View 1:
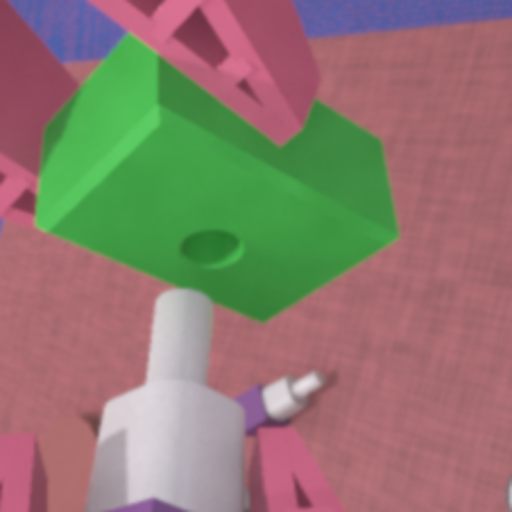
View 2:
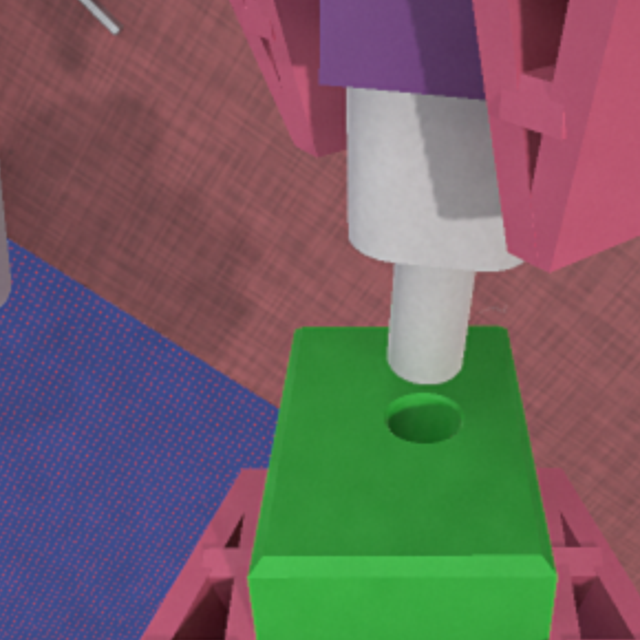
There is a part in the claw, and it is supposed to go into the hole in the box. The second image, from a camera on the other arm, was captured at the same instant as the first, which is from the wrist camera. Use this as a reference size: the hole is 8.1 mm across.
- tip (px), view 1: x=185, y=303
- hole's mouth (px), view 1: x=211, y=249
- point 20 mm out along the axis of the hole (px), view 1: x=216, y=378
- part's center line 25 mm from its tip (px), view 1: x=165, y=491
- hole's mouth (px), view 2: x=424, y=417
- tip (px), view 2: x=424, y=361
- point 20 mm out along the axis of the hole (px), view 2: x=426, y=255
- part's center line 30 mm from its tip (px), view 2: x=458, y=59
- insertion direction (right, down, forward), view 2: [0.01, 0.84, 0.54]
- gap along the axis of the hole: 0.0109 m
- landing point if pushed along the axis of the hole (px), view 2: x=423, y=446
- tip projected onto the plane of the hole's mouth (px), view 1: x=183, y=235

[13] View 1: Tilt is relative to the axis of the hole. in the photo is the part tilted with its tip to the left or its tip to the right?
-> right

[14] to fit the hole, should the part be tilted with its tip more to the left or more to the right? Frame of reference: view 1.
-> left

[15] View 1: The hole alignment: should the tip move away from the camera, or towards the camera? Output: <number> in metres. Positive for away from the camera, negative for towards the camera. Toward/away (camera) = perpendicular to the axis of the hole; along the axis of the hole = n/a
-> 0.0034

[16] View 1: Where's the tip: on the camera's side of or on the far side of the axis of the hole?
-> camera's side

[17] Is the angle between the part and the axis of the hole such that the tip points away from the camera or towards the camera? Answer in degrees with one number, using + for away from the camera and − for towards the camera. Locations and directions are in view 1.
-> -1
